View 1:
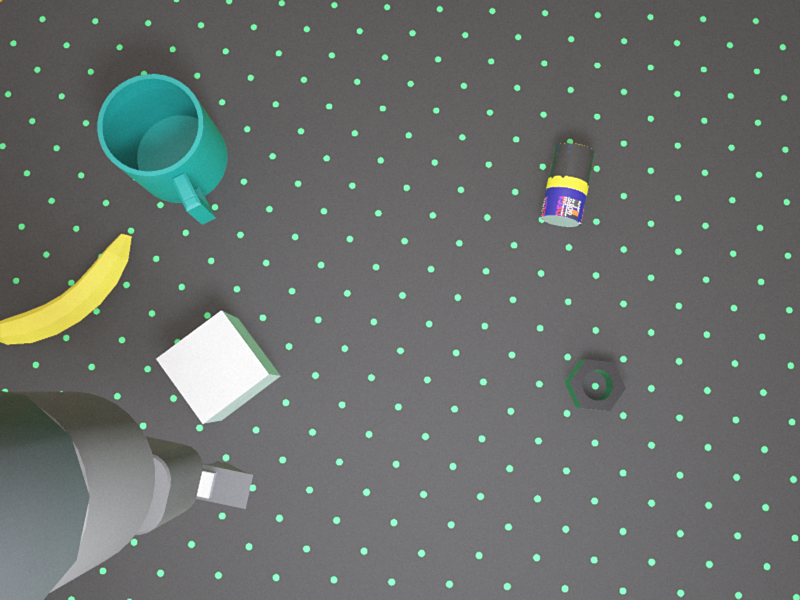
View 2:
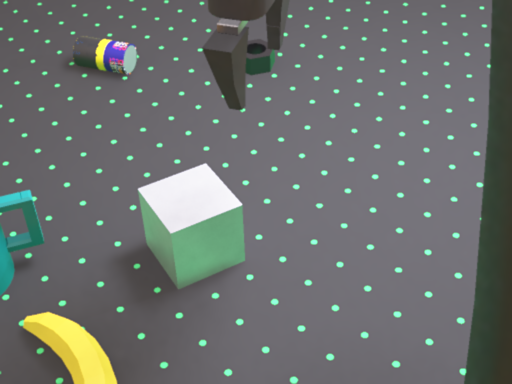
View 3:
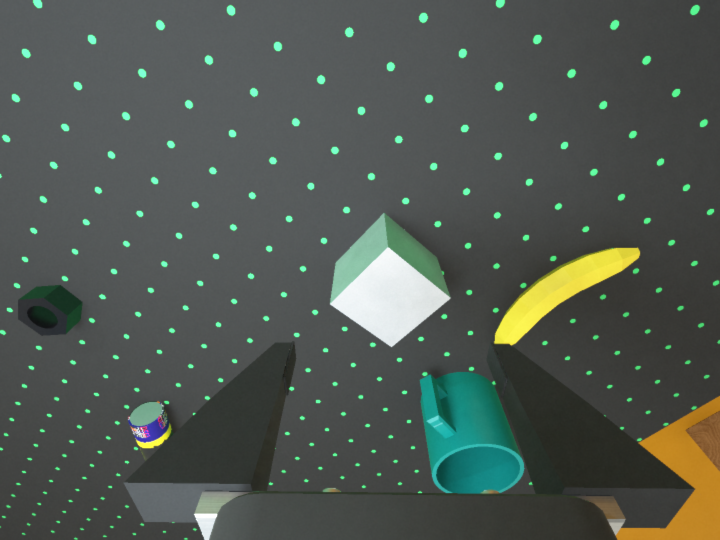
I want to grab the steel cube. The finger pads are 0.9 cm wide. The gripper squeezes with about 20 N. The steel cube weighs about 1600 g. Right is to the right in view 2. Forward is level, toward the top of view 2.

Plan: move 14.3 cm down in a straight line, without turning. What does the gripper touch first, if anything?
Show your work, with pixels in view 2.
Path of the gripper's tip: (257, 76) to (262, 235)
Height above the table: 17.0 cm to 2.7 cm
Nothing is in the way.
Answer: Nothing
